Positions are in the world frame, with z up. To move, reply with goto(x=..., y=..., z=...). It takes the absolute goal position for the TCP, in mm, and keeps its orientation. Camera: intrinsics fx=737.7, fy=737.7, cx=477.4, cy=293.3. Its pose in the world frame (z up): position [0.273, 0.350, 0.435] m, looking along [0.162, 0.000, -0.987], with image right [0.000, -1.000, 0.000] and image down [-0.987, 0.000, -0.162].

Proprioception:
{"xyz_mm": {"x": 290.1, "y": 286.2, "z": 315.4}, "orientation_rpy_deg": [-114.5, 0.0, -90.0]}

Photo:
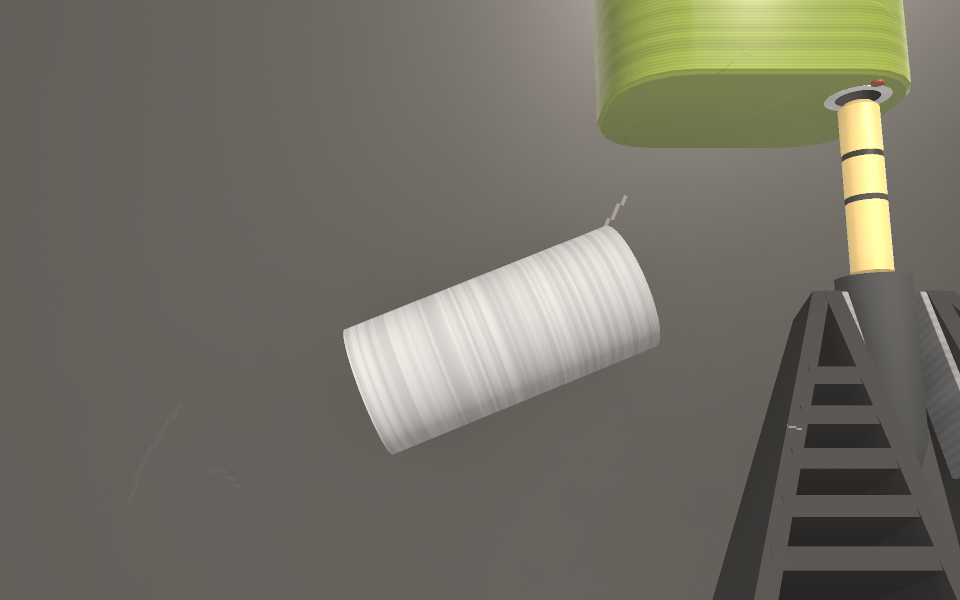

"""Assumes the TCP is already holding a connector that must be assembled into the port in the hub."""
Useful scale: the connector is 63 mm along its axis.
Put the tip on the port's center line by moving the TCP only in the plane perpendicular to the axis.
goto(x=290.1, y=286.2, z=315.5)

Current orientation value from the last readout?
[-114.5, 0.0, -90.0]
